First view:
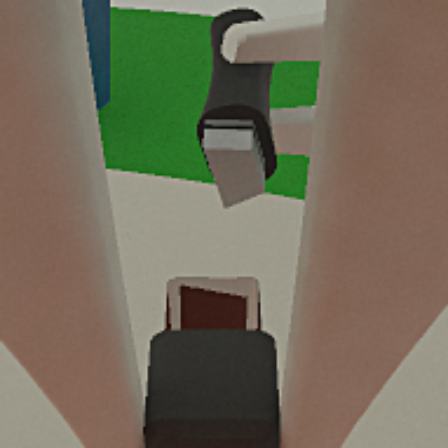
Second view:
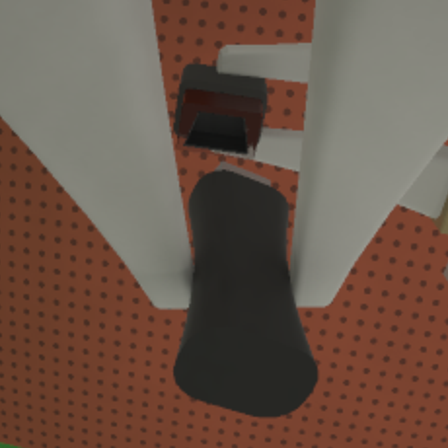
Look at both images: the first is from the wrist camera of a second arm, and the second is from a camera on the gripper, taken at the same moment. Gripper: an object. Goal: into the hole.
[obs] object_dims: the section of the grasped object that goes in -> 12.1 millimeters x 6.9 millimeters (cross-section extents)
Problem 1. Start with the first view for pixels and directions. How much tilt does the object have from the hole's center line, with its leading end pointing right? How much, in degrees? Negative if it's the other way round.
-2
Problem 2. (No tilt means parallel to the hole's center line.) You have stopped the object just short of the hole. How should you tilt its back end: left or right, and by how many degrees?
Left, 2°
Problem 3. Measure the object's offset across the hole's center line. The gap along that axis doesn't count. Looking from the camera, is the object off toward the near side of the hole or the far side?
Near side
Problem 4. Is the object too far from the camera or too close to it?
Too close to the camera, by 3 mm.
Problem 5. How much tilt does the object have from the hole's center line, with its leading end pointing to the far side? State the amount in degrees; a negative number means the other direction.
1
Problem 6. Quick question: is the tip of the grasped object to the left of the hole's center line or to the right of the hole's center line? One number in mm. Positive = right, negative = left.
3
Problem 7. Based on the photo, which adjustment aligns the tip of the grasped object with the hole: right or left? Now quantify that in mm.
3 mm left
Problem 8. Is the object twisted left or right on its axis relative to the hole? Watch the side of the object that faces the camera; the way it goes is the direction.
left
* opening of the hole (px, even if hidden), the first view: (214, 324)
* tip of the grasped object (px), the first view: (236, 175)
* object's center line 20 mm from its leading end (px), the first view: (239, 109)
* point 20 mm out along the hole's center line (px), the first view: (215, 226)
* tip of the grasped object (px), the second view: (237, 186)
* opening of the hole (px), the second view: (218, 132)
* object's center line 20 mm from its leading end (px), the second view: (240, 249)
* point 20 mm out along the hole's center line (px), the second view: (216, 177)
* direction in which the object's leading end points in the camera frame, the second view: [-0.06, -0.61, 0.79]
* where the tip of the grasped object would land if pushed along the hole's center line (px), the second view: (237, 121)
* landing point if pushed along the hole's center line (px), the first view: (238, 305)
